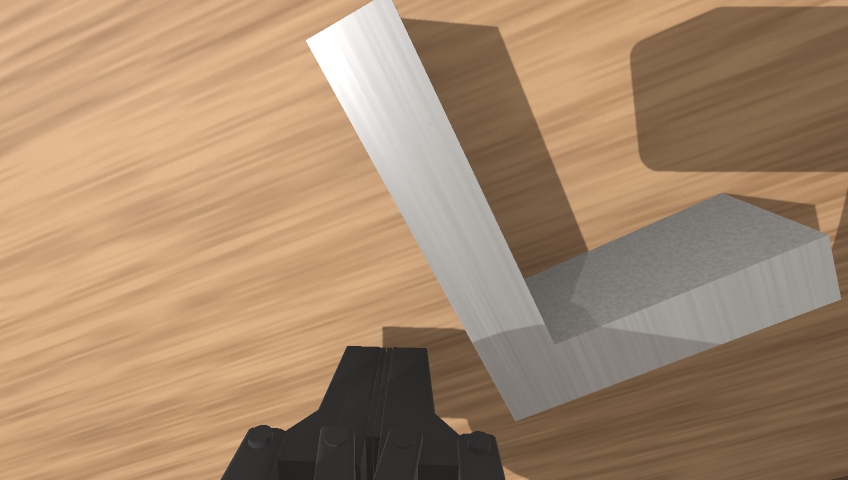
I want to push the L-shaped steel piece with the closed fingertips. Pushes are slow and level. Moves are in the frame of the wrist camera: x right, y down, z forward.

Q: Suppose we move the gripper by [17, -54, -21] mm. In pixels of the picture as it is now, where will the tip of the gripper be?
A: [449, 184]

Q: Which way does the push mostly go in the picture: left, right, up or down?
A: up

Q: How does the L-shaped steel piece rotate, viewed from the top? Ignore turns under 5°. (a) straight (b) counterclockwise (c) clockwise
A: c
